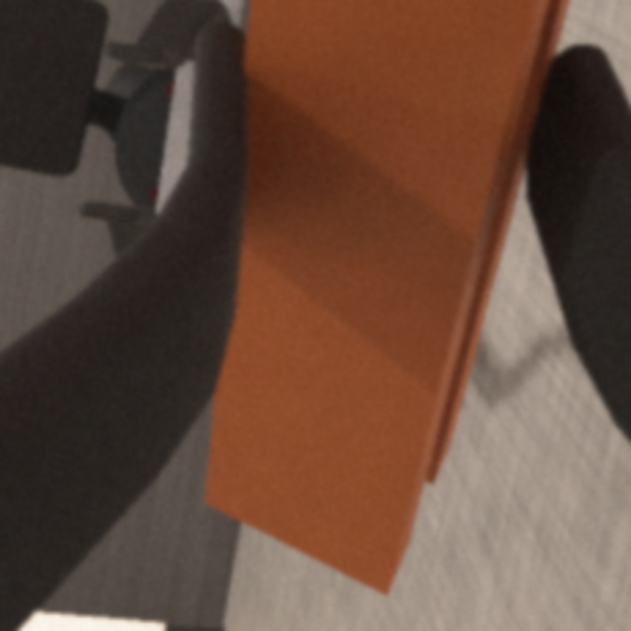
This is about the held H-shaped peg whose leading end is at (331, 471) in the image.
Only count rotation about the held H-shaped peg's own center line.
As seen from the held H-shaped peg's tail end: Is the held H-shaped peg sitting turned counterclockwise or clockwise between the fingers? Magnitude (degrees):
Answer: 25° clockwise

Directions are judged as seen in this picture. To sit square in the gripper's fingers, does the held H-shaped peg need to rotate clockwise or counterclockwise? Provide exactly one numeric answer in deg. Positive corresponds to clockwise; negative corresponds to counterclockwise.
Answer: -25

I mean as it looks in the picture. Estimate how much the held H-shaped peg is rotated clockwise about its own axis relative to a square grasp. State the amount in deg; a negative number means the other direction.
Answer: 25

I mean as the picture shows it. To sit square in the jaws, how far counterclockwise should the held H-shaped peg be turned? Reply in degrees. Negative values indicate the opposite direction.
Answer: 25
